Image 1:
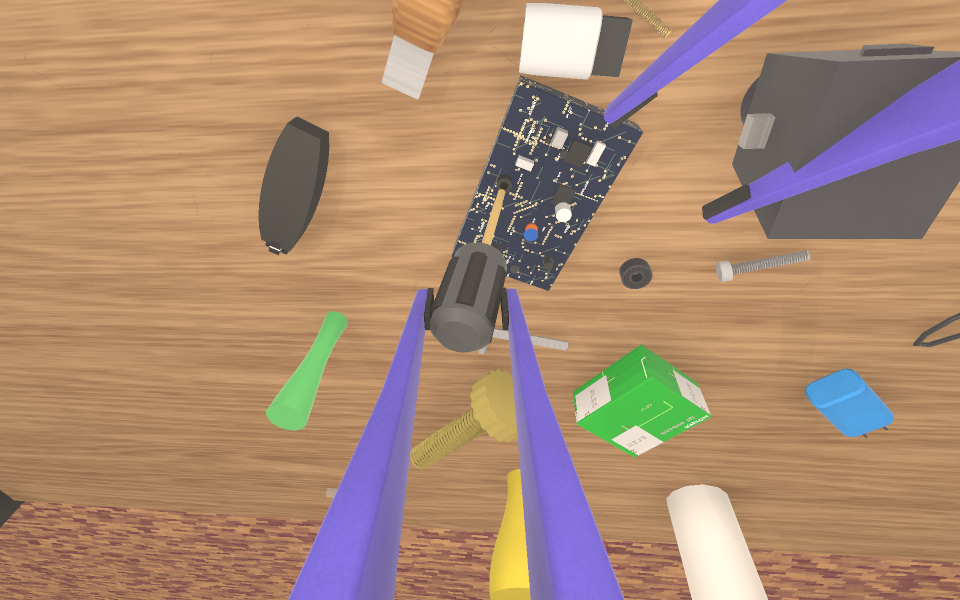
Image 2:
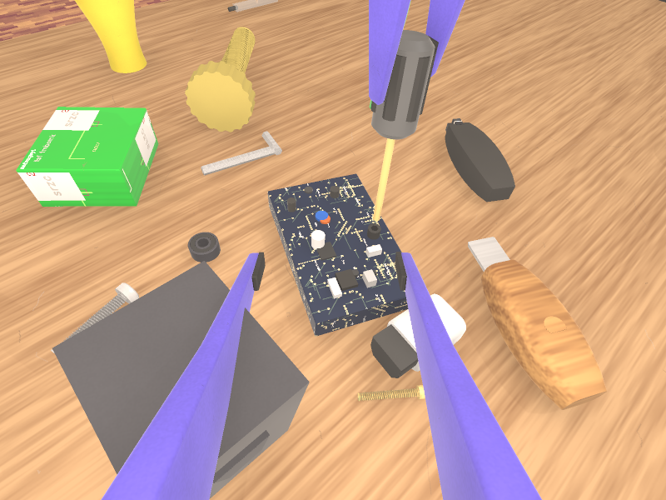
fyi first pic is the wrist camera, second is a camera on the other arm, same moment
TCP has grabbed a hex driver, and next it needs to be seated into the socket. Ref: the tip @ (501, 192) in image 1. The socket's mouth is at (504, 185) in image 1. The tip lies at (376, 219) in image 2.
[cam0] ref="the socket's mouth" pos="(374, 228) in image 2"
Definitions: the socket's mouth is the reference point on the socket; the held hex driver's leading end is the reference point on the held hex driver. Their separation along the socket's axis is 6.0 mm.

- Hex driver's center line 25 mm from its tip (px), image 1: (492, 221)
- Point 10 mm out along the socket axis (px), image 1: (503, 194)
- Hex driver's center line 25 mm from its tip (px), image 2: (383, 181)
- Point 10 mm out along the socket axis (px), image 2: (376, 216)
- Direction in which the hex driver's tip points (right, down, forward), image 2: [-0.07, 0.72, 0.69]
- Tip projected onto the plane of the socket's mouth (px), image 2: (374, 226)
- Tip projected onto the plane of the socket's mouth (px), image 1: (502, 187)
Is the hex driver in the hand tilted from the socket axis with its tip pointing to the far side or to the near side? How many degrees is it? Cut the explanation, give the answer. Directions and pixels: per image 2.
8.4° to the near side
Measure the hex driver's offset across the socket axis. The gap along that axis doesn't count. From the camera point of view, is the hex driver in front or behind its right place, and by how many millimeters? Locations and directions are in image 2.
Behind, 1 mm
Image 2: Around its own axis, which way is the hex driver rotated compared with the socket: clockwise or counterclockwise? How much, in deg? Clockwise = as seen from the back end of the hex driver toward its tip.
Can't tell exactly from this view: probably between 11.0° clockwise and 20.0° counterclockwise. A closer look or another angle would help.
